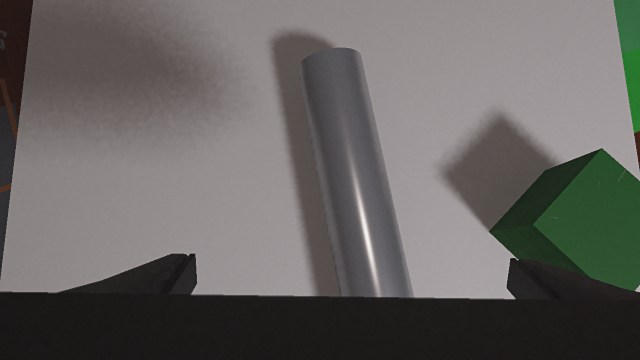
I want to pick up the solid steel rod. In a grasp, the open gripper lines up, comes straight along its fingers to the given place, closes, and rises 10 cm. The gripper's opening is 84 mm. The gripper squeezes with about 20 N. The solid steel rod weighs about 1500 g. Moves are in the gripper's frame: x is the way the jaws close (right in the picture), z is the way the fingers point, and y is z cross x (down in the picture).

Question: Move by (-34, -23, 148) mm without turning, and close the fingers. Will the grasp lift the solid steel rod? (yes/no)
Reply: no

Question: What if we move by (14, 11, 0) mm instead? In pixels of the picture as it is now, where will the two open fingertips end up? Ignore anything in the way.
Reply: (248, 306) and (551, 310)
